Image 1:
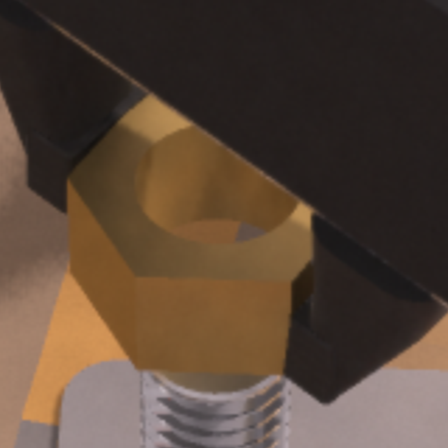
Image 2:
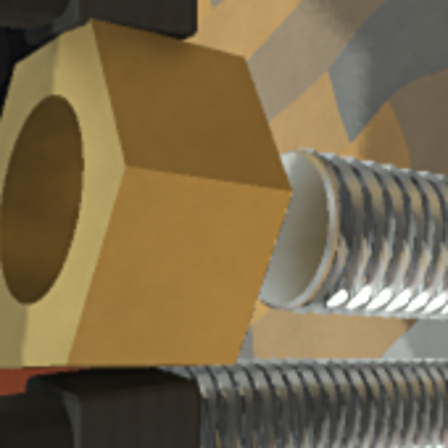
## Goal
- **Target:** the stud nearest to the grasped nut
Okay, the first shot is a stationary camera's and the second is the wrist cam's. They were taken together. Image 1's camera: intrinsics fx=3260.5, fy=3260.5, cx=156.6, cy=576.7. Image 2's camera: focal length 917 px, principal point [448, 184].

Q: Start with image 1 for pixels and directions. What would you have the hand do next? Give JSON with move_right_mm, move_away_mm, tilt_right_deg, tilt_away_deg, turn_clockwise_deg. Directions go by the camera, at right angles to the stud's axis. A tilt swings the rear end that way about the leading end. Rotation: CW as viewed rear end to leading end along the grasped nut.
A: {"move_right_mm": 0.0, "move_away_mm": -0.2, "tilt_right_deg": 0, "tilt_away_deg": 0, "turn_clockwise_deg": 0}
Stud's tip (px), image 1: [216, 340]
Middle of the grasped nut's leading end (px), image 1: [217, 278]
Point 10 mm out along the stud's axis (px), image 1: [216, 296]
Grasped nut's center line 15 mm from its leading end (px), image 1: [218, 208]
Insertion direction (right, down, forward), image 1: [0.00, 0.61, 0.79]
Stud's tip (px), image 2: [282, 228]
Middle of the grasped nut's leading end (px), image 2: [196, 217]
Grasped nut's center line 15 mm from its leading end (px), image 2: [83, 203]
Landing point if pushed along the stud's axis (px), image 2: [283, 227]
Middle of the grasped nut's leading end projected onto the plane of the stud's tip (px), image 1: [216, 339]
